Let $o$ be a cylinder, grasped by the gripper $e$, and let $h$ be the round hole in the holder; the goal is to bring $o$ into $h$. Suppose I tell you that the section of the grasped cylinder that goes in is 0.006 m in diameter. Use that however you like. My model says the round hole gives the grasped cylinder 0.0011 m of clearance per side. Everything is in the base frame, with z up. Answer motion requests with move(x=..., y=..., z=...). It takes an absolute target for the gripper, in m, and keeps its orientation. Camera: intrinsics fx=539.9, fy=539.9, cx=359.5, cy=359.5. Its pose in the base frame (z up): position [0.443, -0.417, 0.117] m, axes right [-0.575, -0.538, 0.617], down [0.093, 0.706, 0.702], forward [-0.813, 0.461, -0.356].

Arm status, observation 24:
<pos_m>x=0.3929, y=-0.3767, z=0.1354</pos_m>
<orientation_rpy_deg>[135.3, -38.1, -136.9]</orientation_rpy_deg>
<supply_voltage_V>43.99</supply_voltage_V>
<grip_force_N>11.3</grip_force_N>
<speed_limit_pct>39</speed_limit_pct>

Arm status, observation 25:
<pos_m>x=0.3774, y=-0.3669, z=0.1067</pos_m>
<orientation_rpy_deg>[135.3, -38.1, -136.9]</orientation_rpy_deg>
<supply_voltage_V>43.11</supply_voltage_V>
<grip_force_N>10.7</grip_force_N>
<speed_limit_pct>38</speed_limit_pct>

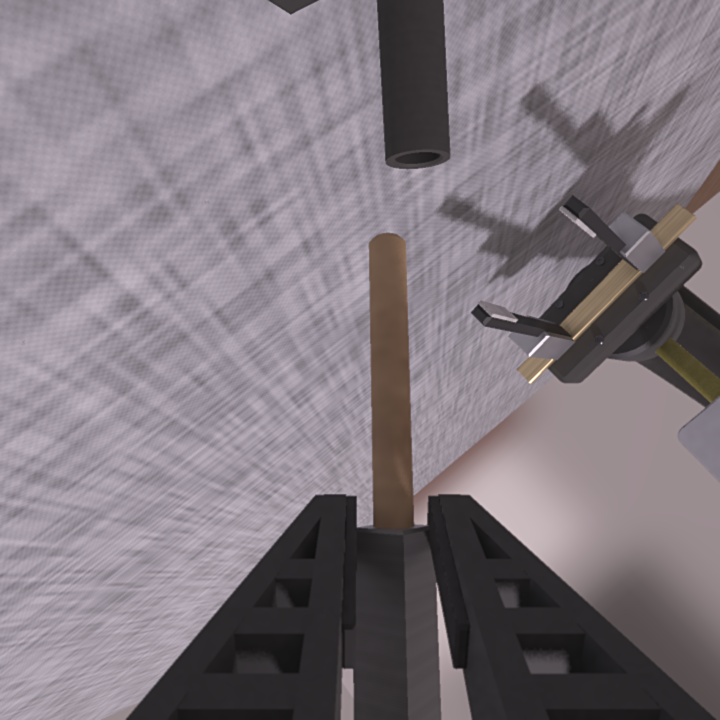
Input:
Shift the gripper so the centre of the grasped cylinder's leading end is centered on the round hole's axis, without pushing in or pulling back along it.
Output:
move(x=0.3648, y=-0.3665, z=0.1063)
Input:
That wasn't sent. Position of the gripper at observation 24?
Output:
x=0.3929, y=-0.3767, z=0.1354
